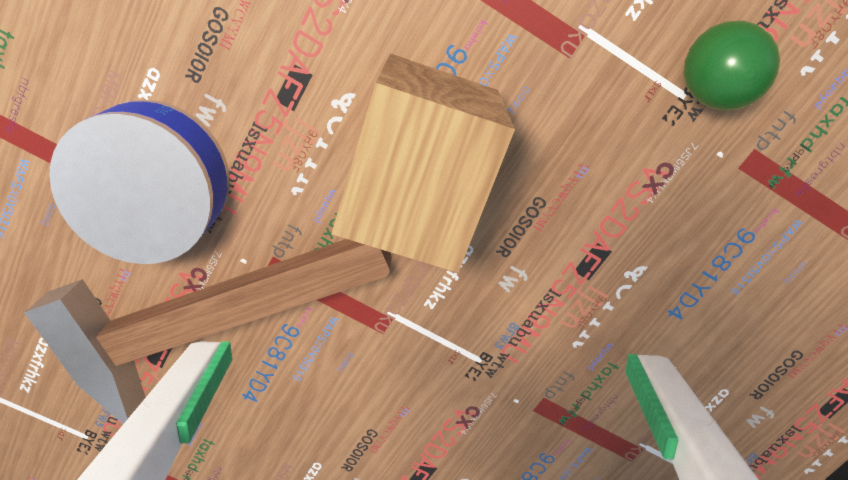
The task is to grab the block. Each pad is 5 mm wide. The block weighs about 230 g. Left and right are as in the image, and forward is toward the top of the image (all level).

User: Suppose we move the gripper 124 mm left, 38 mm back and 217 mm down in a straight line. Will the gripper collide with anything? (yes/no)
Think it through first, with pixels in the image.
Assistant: Path of the gripper's tip: (428, 356) to (213, 186)
Height above the table: 233 mm to 16 mm
After 174 mm, a finger hits the block at (344, 211).
Answer: yes
